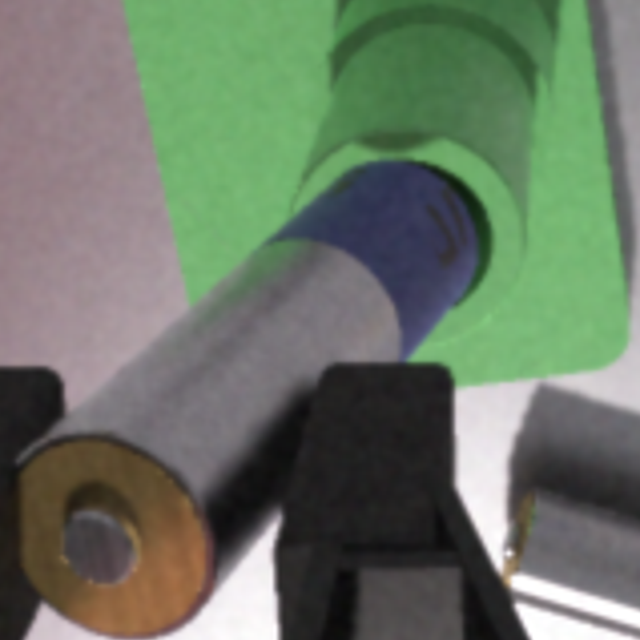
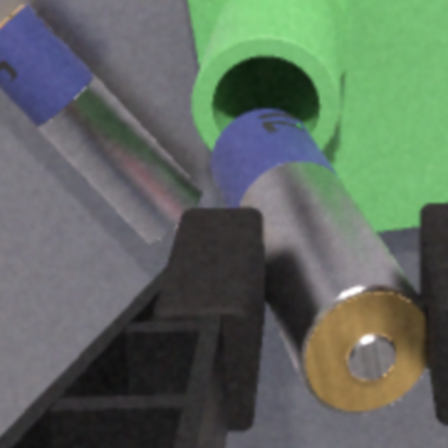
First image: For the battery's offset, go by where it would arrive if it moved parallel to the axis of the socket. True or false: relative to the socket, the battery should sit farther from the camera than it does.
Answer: True

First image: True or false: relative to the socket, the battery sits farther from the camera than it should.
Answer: False

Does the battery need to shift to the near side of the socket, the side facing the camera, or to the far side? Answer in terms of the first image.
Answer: far

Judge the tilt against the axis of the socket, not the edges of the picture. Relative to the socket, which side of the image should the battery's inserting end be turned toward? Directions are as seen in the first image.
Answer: Left

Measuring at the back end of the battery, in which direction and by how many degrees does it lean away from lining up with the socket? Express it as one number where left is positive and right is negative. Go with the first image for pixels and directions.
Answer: +15°
